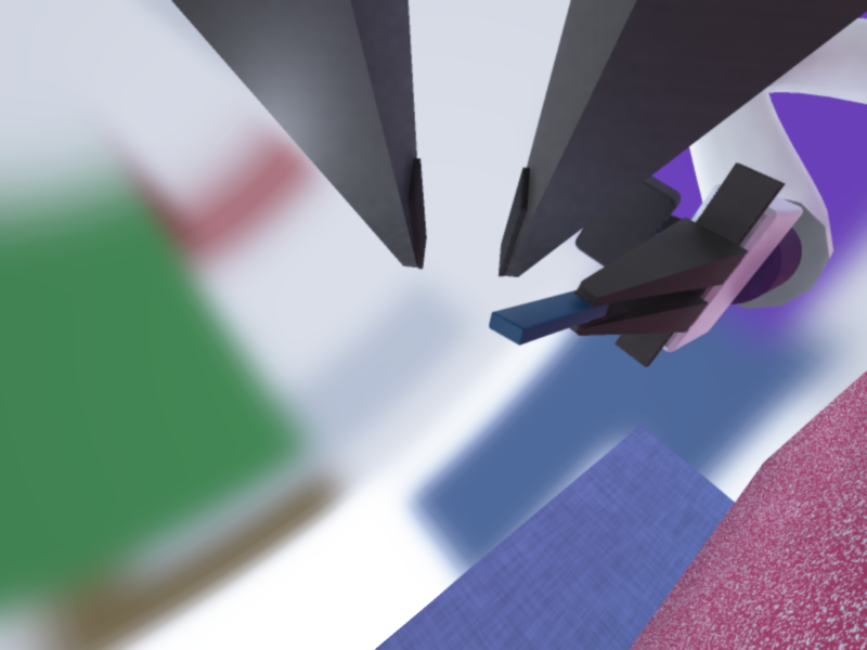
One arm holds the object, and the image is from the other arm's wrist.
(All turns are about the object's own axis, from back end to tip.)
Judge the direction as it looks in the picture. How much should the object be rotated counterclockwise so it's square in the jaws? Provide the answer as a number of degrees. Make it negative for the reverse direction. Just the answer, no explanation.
-12.5
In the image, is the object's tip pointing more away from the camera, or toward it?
toward
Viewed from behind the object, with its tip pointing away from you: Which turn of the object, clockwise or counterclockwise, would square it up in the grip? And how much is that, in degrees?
counterclockwise, 12.5 degrees
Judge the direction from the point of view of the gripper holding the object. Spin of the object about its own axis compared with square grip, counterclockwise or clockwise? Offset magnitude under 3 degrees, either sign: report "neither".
clockwise
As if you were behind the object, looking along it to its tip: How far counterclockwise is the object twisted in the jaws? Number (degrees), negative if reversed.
-12.5
